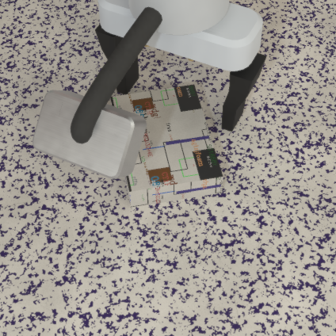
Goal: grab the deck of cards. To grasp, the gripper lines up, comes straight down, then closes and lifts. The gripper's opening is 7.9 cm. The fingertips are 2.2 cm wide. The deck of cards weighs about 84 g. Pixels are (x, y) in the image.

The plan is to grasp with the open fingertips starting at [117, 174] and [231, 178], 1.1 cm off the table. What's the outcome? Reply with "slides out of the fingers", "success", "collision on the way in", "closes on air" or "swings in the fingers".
success
